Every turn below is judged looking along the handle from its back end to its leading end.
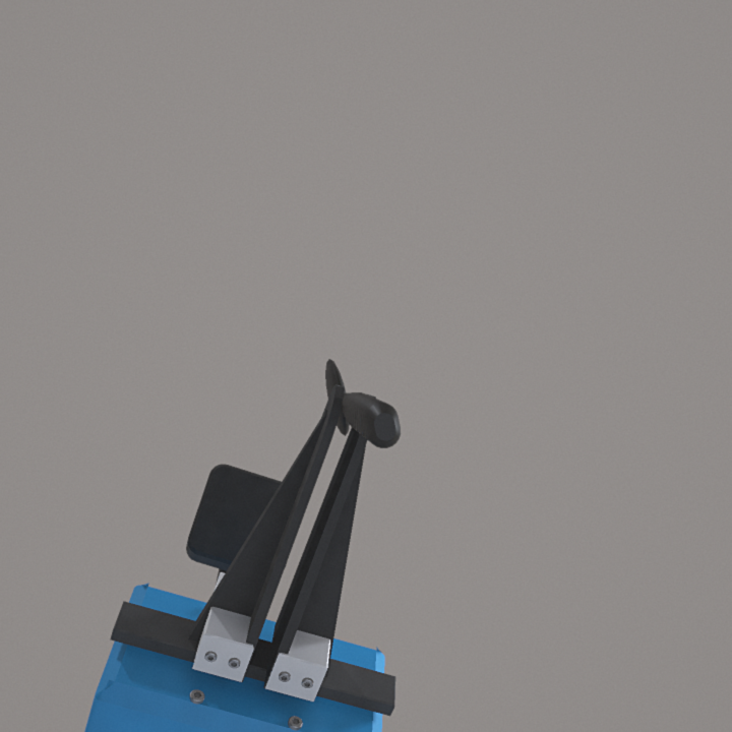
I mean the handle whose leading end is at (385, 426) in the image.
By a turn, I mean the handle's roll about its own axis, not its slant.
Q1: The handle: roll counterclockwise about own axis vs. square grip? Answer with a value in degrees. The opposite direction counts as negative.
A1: -28

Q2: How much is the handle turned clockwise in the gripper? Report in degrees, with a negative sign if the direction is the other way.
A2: 28
